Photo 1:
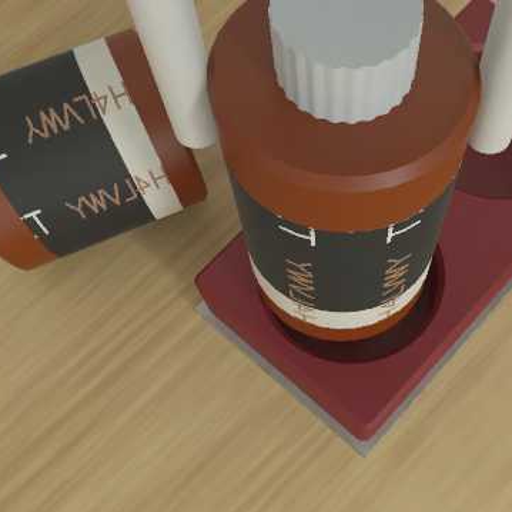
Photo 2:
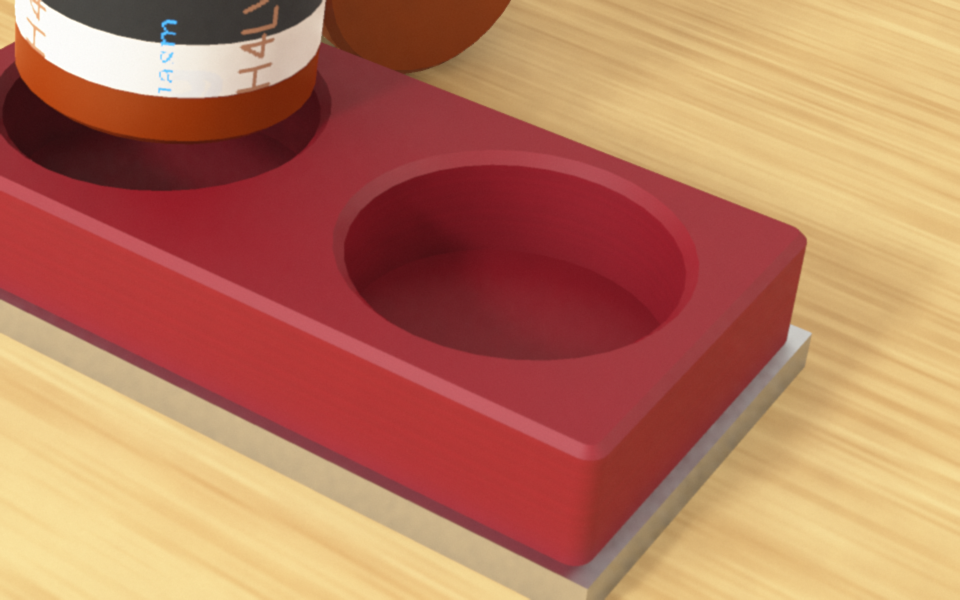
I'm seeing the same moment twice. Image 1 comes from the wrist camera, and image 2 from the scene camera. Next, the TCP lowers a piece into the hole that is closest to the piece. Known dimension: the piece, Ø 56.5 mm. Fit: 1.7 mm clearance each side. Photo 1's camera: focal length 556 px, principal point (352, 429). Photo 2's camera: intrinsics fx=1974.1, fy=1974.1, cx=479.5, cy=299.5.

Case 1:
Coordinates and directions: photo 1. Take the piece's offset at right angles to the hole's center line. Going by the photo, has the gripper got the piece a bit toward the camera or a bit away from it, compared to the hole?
A bit away from the camera, 1 mm.
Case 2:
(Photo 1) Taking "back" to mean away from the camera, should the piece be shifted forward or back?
forward
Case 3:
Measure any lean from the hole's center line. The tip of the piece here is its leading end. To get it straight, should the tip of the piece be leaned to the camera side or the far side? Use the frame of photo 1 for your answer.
Lean it 4° to the far side.
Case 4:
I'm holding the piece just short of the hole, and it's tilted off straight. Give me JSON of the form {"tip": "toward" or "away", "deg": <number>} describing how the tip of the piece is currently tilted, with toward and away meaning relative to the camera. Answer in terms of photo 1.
{"tip": "toward", "deg": 4}
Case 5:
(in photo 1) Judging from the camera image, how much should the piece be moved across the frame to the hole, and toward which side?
4 mm toward the right
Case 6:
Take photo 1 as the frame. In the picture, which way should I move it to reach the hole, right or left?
right
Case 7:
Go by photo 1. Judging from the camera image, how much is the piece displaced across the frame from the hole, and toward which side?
4 mm toward the left
